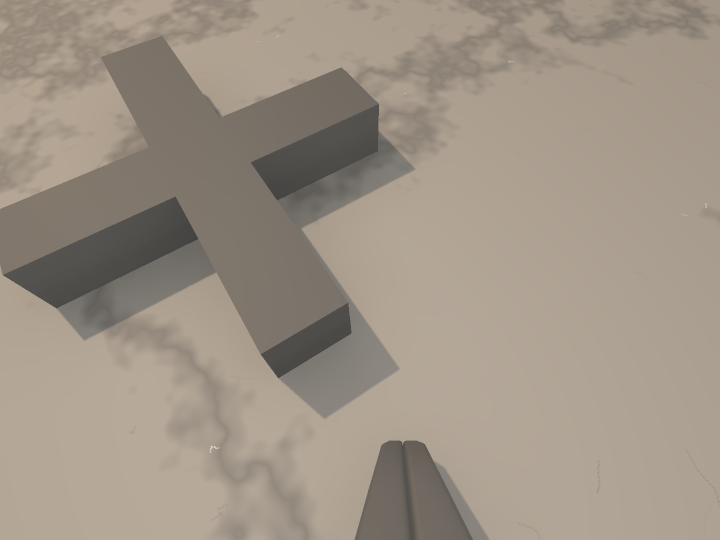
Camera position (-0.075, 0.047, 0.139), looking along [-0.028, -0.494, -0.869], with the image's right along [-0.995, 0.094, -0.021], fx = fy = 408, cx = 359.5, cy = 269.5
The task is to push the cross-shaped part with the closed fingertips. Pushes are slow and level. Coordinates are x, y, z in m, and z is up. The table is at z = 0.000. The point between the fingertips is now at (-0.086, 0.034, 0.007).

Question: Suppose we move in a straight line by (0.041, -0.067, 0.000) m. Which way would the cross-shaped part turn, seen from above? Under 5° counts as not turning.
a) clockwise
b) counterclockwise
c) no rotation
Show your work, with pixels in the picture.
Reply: The push goes from (402, 448) to (269, 265).
In the picture, it goes mostly up.
The center of mass is at (210, 178). Projected to the push's height, it's at (215, 188).
The push's line passes through the center of mass.
Pushing up, through the center of mass, slides it with almost no turn.
Answer: c

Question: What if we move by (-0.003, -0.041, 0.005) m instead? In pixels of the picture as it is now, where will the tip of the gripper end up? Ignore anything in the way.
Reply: (396, 312)
